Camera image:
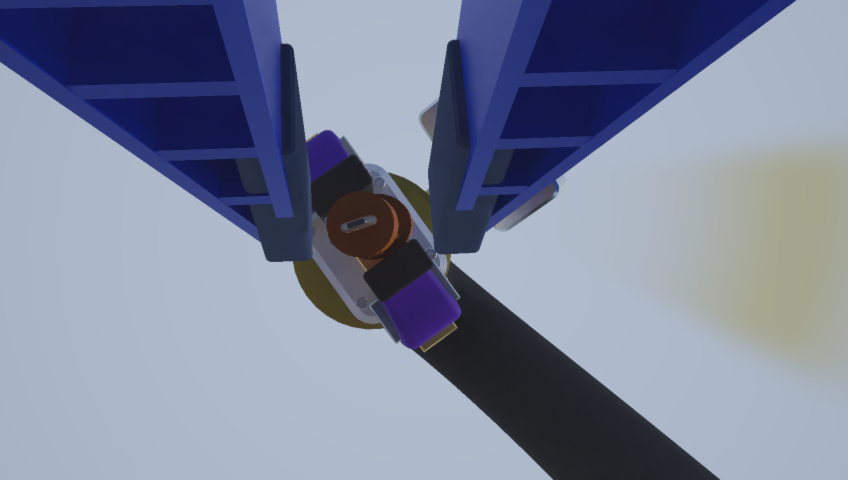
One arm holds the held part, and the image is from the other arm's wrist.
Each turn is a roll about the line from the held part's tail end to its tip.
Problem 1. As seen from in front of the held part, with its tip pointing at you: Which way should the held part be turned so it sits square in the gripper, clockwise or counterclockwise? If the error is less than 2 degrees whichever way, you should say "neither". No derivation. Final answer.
counterclockwise
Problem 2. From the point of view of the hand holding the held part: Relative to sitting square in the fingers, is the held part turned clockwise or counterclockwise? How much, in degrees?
counterclockwise, 18 degrees
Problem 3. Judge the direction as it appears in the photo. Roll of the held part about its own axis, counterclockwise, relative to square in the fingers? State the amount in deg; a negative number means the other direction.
-18
